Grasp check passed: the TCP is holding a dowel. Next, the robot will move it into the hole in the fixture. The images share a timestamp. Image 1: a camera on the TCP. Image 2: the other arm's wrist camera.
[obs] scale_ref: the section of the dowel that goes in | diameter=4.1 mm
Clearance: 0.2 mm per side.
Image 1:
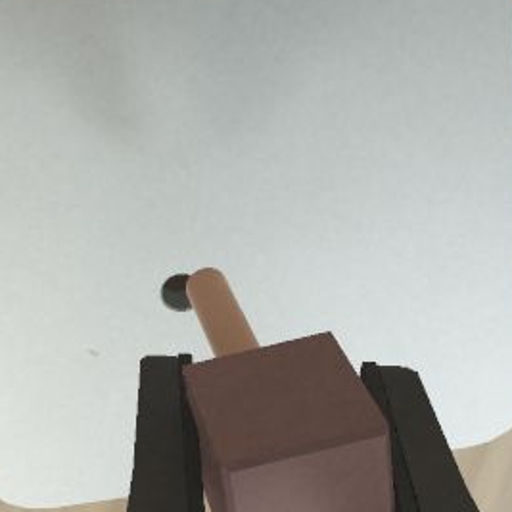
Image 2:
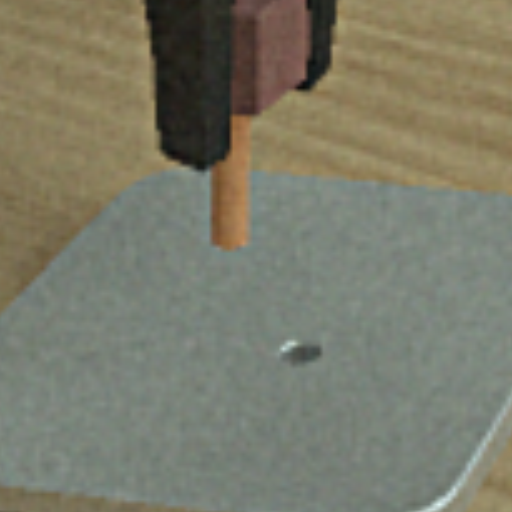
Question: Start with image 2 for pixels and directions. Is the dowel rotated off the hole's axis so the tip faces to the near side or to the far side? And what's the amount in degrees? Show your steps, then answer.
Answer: If it were straight, the dowel would be seen about 61° from end-on
It's seen about 66° from end-on
Its rear end leans 66 - 61 = 5° to the far side, so its tip points to the near side
Answer: Near side, 5°
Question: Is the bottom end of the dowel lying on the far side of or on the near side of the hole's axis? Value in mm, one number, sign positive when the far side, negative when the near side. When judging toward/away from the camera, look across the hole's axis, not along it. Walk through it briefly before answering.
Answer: Image 2: tip at (230, 244), hole at (300, 352)
Image 1: tip at (204, 282), hole at (181, 292)
Let g be the gap along the axis, d the offset away from image 2's camera, and s the offset to the right in image 2
s ≈ -6.3 mm
In image 2 it looks 13.2 mm out along the axis: 0.85 g + 0.52 d + 0.01 s = 13.2
In image 1 it looks 2.4 mm across the axis (right is positive): 0.9 d + 0.44 s = 2.4
Solving: g = 12.1 mm, d = 5.7 mm
Answer: 5.7
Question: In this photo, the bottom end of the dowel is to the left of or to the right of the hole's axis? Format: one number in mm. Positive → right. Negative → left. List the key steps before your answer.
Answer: Tip at (230, 244), hole at (300, 352)
Gap along the axis ≈ 12.0 mm
Pushed straight in, it lands at (240, 335)
Its miss has a component of 57.2 px left
Scale that way ≈ 9.07 px/mm
Offset = 57.2 / 9.07 = 6.3 mm
Answer: -6.3
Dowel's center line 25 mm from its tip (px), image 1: (290, 463)
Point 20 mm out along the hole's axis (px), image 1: (206, 407)
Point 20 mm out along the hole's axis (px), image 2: (283, 197)
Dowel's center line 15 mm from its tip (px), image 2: (231, 120)
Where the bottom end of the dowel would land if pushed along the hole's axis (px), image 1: (189, 224)
